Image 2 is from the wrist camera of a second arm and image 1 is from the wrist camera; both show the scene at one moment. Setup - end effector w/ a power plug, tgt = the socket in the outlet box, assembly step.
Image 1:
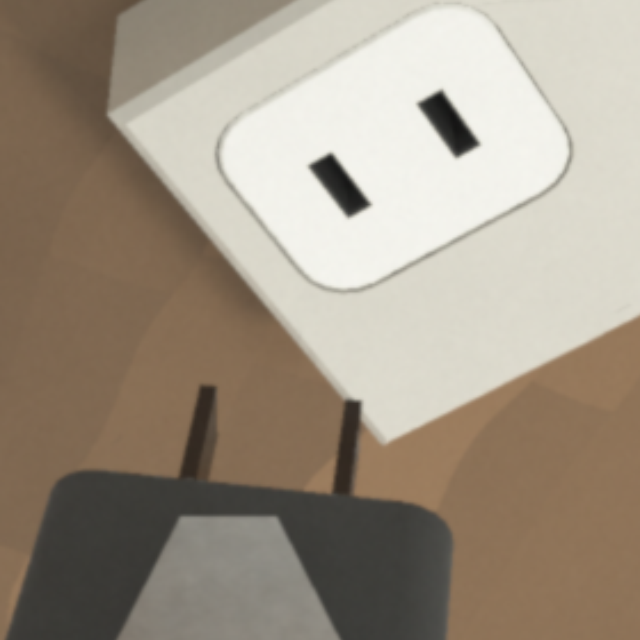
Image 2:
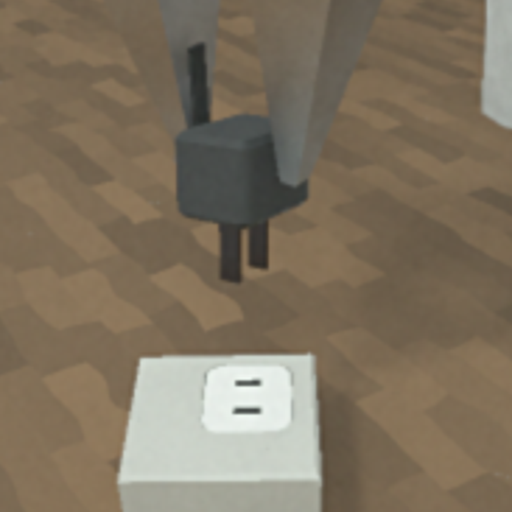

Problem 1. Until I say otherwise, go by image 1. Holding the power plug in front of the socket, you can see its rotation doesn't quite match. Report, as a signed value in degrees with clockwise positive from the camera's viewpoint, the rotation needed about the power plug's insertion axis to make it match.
-34 degrees
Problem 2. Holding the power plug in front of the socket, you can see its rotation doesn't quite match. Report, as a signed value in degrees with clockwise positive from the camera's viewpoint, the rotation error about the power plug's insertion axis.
+34 degrees
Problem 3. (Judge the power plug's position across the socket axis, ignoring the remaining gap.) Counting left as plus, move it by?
-12.6 mm
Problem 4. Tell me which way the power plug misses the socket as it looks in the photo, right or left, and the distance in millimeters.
Left, 12.6 millimeters
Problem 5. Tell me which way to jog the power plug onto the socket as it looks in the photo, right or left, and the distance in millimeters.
Right, 12.6 millimeters
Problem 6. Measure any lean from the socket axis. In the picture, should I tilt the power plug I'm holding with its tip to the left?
Yes
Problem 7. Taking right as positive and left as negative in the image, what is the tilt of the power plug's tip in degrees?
9°
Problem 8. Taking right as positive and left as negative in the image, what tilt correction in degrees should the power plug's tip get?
-9°
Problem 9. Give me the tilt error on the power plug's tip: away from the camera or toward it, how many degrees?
Toward the camera, 3°
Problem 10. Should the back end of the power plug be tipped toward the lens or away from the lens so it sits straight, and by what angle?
Toward the lens, 3°
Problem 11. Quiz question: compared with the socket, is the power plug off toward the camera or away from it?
Away from it
